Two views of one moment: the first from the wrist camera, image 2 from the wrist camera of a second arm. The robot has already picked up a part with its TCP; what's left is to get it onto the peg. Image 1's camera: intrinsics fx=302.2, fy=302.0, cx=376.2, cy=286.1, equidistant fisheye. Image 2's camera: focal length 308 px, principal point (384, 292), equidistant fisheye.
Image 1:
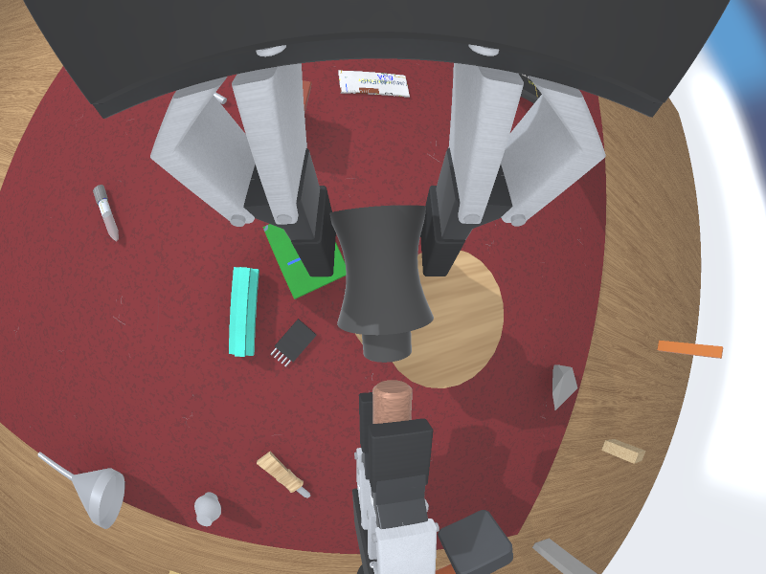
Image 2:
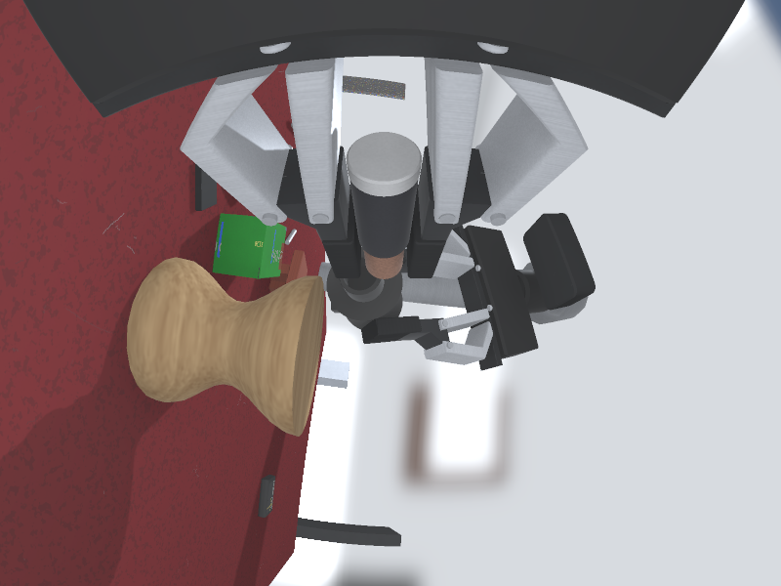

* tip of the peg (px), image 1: (392, 386)
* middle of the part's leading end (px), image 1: (387, 352)
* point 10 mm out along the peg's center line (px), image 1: (392, 365)
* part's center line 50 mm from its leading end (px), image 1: (380, 242)
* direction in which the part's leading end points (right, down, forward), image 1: [0.07, 0.98, 0.17]
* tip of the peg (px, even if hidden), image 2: (384, 263)
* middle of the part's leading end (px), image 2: (360, 273)
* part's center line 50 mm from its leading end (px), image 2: (370, 296)
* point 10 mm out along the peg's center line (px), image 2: (384, 271)
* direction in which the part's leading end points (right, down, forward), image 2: [-0.06, -0.25, -0.97]
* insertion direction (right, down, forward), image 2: [0.00, -0.33, -0.95]
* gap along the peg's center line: 12 mm
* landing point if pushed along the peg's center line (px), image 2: (358, 264)
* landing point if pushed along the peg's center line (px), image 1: (387, 376)
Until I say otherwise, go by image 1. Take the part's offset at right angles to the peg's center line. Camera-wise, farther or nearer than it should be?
Farther
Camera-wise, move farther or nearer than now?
Nearer
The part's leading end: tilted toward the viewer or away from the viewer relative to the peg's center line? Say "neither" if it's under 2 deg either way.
away
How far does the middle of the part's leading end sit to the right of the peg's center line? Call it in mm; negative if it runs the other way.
-2
